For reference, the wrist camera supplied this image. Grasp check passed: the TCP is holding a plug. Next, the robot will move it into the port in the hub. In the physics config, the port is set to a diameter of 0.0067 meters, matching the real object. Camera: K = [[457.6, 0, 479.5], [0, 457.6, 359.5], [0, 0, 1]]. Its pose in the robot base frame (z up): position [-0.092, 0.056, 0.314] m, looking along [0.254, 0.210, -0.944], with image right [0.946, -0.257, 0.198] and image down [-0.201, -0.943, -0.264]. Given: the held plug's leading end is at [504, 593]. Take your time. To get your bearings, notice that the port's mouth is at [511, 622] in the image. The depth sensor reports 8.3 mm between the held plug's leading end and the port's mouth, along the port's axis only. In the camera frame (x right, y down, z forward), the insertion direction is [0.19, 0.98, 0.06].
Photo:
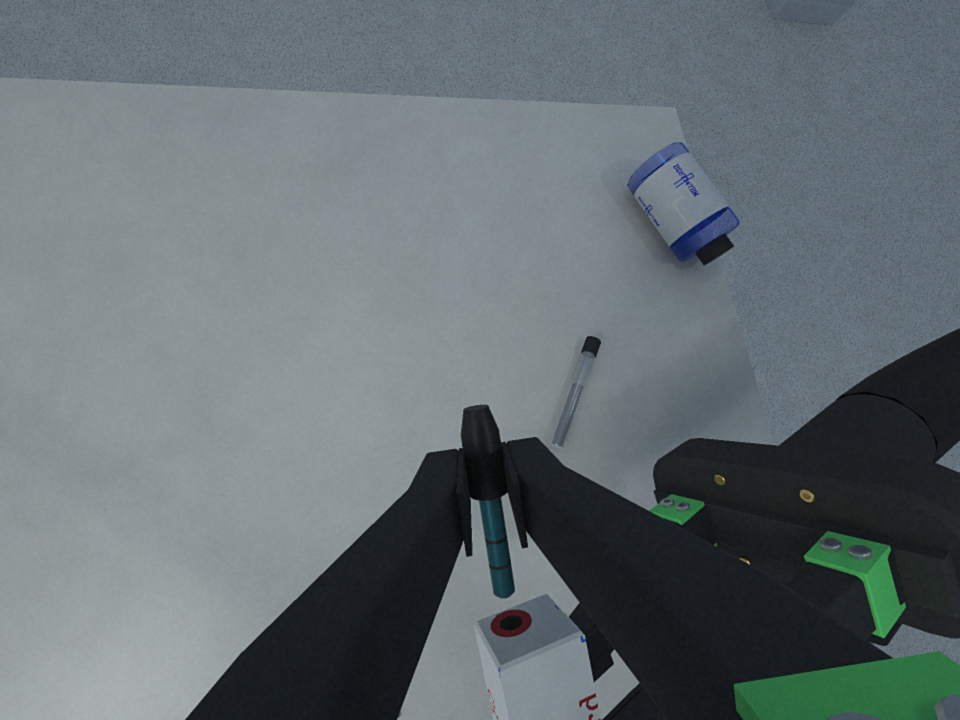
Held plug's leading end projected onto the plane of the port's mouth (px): [510, 621]
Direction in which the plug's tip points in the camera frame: [0.15, 0.98, 0.09]
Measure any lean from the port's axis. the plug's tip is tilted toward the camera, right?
no
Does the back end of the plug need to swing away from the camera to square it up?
Yes
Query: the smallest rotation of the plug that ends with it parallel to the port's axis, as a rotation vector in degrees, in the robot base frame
[-2, -1, 2]
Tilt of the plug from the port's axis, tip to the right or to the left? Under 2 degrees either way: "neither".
Left
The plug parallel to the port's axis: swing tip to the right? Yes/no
Yes
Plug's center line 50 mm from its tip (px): [478, 422]
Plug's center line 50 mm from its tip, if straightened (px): [470, 423]
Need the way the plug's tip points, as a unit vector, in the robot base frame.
[-0.03, -0.95, -0.31]
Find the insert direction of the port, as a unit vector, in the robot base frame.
[0.00, -0.96, -0.28]
